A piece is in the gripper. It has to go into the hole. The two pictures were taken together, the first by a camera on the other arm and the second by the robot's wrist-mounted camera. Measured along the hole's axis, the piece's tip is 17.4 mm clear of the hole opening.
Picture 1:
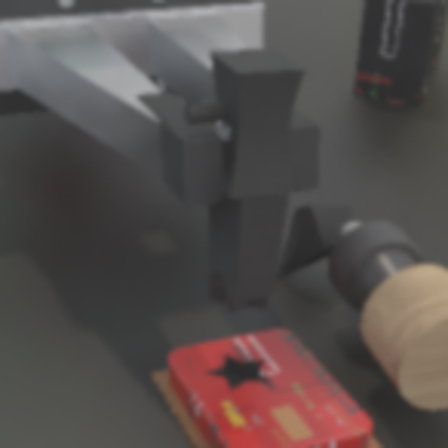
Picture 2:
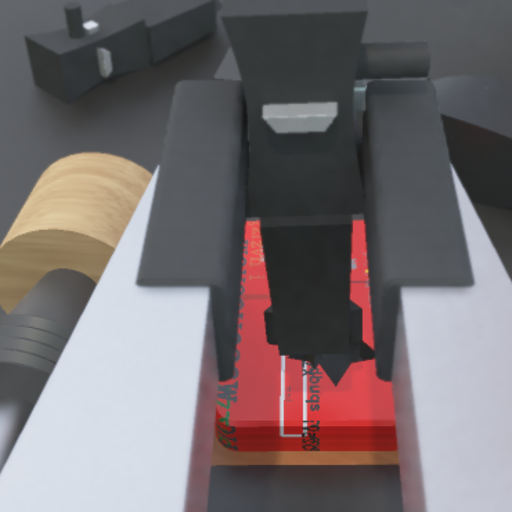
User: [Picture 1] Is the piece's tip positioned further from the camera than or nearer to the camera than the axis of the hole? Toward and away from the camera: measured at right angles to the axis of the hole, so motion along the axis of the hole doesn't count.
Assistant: further

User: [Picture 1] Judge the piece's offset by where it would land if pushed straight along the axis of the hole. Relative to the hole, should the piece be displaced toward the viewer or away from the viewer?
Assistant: Toward the viewer

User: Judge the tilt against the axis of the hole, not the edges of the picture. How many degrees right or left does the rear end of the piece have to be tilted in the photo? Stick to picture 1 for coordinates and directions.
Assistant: 2° left.

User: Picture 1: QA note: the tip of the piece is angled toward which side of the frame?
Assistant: Left
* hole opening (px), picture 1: (239, 371)
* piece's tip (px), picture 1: (239, 299)
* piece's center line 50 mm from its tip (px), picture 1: (251, 138)
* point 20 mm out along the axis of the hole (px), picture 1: (241, 312)
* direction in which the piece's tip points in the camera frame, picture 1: [-0.08, 0.88, 0.47]
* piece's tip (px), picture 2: (314, 331)
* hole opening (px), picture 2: (334, 345)
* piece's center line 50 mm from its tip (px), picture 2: (302, 109)
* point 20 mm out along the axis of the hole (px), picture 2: (335, 278)
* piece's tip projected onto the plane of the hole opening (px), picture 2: (314, 389)
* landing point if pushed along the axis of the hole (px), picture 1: (238, 350)

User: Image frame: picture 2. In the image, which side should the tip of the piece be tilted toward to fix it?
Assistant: Left
